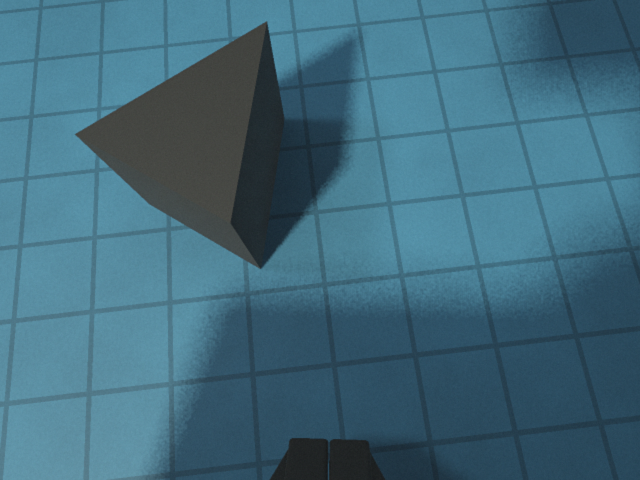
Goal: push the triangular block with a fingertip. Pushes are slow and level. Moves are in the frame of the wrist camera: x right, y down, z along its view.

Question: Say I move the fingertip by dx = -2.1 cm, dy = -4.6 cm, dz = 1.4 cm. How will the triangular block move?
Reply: It slides along with almost no turn.
